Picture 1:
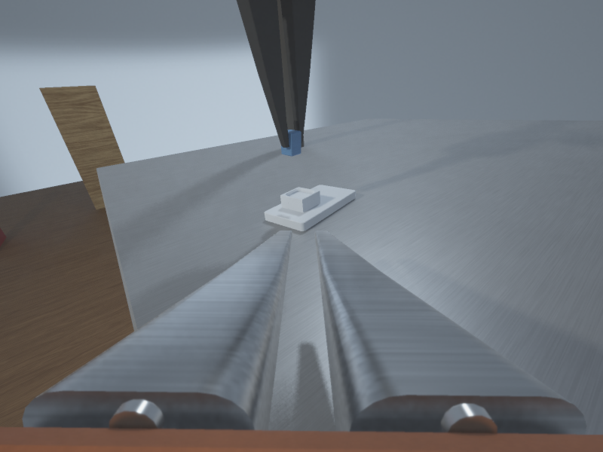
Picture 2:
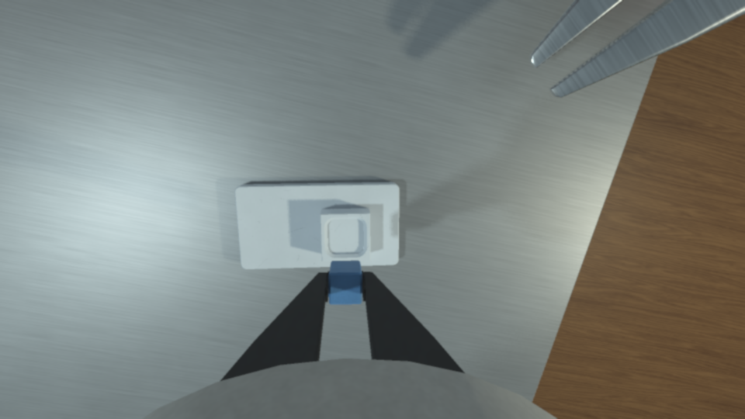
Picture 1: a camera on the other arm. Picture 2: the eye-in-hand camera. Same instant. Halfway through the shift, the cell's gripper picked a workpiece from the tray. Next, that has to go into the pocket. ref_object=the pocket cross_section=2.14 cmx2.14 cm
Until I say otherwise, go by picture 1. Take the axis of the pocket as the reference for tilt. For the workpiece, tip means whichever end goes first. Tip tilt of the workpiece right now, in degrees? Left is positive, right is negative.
+4.1°
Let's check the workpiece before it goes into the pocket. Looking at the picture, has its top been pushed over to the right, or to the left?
Right
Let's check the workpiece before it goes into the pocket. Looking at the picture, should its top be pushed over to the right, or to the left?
Left
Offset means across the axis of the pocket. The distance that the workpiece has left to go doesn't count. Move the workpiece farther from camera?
No
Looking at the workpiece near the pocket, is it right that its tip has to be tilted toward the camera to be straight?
Yes
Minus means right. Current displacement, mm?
5 mm
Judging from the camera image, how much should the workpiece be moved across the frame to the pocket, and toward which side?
5 mm toward the right
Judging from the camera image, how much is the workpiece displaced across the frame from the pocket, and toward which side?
5 mm toward the left
